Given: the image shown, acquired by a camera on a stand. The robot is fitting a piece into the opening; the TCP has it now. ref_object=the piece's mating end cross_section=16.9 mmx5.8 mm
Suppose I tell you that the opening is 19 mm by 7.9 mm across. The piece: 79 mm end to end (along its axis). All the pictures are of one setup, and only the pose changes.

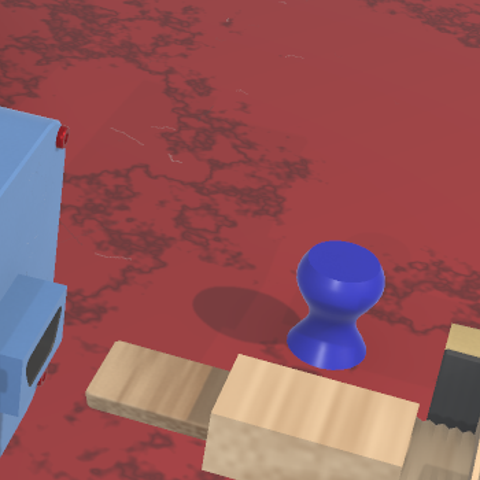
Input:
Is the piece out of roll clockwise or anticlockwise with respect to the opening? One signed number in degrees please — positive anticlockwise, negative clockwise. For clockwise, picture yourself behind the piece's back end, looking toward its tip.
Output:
0.0
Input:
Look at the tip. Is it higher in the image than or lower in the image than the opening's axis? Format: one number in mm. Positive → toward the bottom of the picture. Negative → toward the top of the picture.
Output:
2.2
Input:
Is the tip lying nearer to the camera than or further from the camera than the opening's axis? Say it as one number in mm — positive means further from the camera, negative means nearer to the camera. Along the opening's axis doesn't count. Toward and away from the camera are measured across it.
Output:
1.5
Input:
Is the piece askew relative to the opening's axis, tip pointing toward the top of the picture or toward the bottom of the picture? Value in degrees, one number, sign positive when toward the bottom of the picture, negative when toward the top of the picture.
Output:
-1.5
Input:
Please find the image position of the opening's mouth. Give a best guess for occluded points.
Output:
(43, 349)

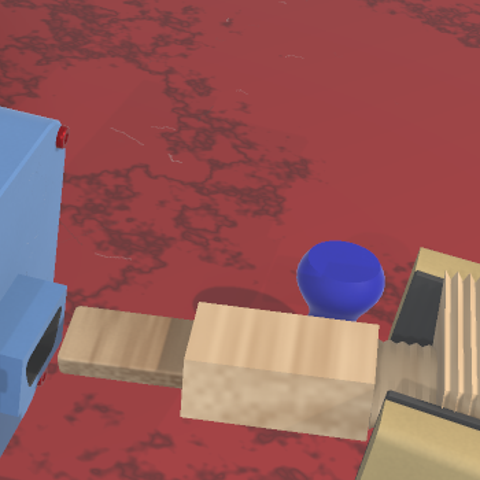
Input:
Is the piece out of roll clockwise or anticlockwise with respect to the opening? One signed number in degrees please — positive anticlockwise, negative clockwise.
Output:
0.0
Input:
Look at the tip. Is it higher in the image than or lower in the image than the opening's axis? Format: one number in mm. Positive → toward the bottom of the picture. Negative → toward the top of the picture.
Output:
-2.3
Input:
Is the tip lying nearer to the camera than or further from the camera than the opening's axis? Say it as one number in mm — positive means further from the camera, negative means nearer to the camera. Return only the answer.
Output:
5.4
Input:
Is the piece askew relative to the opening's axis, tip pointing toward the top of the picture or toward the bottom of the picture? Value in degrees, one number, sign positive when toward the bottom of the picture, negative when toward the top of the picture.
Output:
6.7
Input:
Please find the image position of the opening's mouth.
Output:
(43, 349)

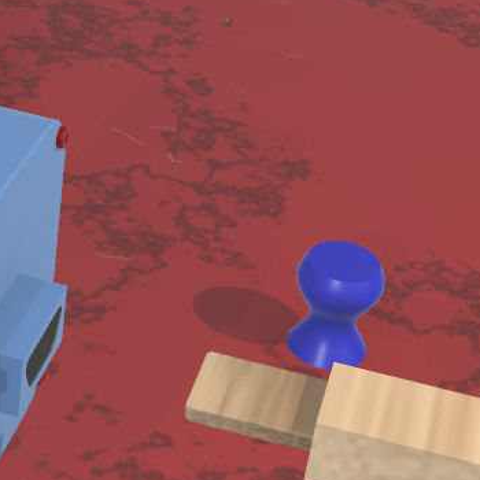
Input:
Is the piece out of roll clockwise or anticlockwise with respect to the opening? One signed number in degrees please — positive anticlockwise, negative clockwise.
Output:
0.0
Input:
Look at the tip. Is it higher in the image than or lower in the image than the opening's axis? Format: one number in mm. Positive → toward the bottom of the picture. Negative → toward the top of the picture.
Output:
0.1
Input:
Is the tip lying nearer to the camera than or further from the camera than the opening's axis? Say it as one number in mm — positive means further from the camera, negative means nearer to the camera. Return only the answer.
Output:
-0.1
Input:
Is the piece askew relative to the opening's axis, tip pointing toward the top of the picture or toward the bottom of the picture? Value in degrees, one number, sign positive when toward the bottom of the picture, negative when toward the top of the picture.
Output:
0.1
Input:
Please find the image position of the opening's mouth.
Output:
(43, 349)

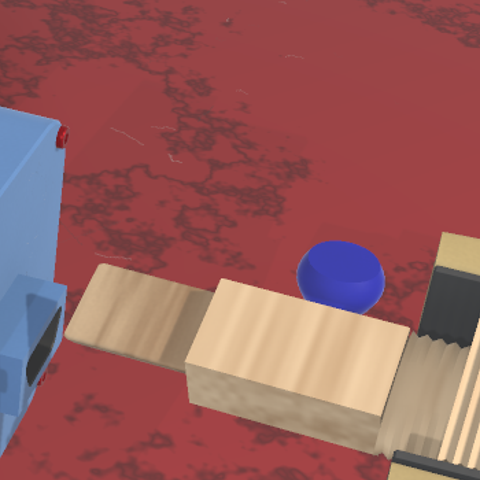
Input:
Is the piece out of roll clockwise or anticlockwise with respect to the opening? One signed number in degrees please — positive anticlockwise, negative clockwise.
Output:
21.5
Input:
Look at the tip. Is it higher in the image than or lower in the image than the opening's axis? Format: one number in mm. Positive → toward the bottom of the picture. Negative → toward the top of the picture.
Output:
-9.2
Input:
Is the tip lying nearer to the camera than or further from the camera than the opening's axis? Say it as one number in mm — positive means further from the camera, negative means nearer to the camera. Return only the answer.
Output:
-7.6
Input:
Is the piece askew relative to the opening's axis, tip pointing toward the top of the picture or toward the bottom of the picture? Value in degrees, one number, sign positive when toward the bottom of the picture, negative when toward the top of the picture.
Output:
-1.3
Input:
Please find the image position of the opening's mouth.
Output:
(43, 349)
